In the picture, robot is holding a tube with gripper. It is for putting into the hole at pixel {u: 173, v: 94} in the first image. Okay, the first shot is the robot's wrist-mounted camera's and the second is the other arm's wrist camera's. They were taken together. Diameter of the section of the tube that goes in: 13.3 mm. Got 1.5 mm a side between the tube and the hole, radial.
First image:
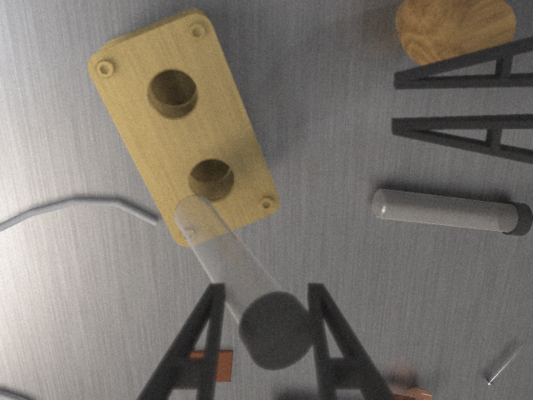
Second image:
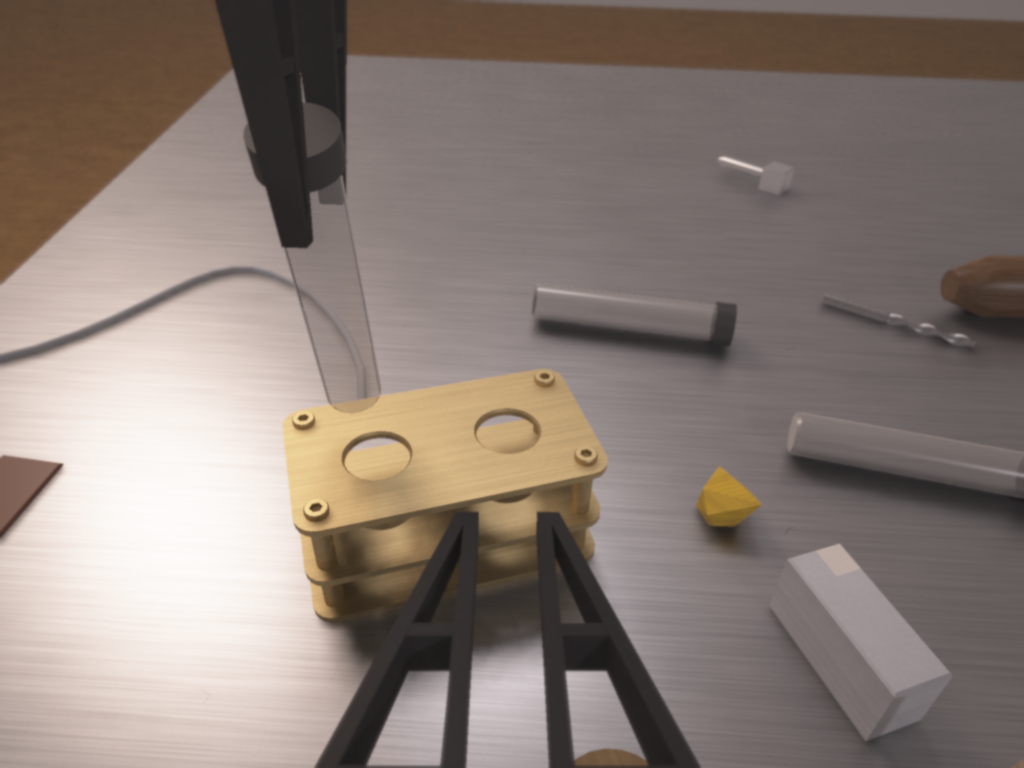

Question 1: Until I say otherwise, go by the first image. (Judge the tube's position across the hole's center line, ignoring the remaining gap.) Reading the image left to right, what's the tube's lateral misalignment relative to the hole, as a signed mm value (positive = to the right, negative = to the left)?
+6 mm

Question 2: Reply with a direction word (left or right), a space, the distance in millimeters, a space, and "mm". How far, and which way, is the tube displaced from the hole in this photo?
right 6 mm

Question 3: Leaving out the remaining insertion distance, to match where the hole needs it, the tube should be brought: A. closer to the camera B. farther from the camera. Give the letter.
A

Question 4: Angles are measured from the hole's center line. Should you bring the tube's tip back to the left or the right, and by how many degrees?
The right, 14.1°

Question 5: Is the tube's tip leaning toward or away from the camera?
It's leaning away from the camera.

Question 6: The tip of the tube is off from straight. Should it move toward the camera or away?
toward

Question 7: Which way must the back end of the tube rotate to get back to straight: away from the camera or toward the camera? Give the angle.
Away from the camera, 1.7°
